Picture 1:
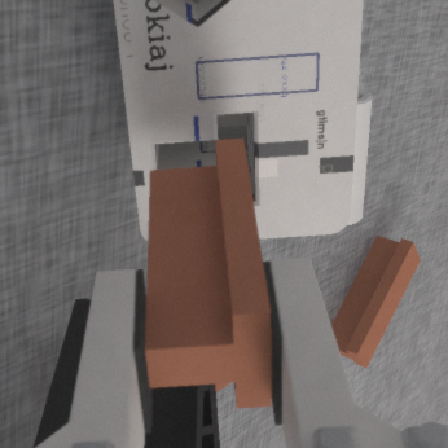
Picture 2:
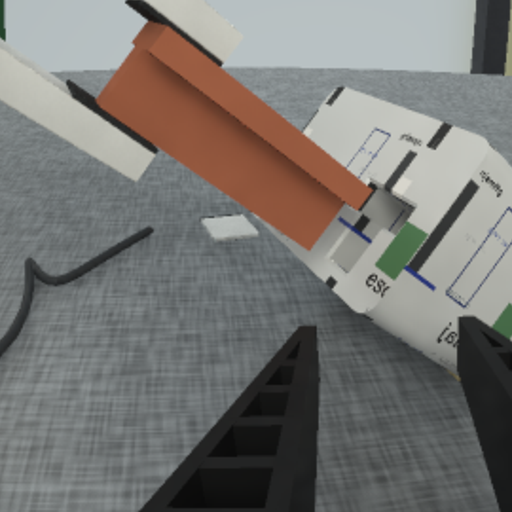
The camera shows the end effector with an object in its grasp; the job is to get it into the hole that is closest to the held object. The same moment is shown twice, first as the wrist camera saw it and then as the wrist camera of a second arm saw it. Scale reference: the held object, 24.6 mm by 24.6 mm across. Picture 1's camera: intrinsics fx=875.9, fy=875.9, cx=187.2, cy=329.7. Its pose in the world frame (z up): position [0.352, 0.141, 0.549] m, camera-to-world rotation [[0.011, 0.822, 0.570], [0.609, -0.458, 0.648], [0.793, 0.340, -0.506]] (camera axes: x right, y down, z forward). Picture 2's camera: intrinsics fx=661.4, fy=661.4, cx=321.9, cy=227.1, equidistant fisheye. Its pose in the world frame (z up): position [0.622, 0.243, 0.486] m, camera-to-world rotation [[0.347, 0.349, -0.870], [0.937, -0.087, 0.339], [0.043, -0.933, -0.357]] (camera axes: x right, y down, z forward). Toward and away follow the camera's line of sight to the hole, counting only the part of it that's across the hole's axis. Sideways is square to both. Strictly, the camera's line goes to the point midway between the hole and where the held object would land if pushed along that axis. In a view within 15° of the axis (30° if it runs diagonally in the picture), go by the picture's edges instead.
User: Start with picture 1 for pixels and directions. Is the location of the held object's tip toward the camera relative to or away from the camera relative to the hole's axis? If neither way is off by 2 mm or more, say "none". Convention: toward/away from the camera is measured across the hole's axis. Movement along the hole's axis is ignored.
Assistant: none

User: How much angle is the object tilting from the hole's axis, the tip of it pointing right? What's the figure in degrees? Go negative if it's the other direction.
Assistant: 0
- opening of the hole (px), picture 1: (205, 163)
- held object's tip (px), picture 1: (198, 184)
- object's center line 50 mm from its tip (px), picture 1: (205, 297)
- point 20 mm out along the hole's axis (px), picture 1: (208, 200)
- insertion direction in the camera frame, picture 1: [-0.02, -0.63, 0.78]
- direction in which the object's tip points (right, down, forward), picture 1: [-0.02, -0.63, 0.78]
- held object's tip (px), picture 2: (327, 211)
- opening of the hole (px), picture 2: (363, 228)
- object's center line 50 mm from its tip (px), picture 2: (196, 114)
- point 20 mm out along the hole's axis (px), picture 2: (318, 194)
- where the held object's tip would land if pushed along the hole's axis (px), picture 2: (356, 233)
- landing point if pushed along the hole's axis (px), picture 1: (196, 160)

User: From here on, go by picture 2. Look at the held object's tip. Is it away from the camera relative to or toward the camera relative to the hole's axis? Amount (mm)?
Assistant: away, 1.2 mm

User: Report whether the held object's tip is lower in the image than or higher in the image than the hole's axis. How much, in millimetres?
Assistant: lower, 2.5 mm

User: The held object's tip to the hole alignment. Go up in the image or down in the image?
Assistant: up
